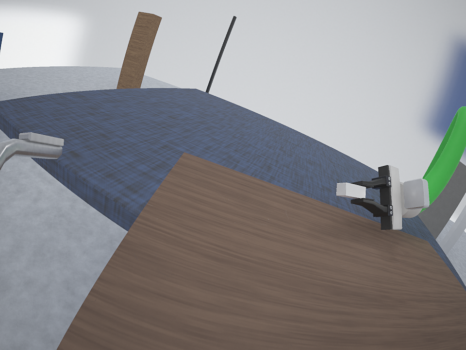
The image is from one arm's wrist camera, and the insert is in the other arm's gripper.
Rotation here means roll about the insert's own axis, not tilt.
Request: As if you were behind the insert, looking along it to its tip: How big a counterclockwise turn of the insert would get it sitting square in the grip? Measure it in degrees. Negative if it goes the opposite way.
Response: -6.1
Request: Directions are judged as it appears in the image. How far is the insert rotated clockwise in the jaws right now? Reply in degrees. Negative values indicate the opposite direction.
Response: 6.1
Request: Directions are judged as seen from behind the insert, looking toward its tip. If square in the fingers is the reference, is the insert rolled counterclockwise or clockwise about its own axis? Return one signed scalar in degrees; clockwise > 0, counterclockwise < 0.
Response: -6.1
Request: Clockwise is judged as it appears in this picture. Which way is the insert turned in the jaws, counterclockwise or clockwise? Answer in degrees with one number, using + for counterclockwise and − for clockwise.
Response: -6.1
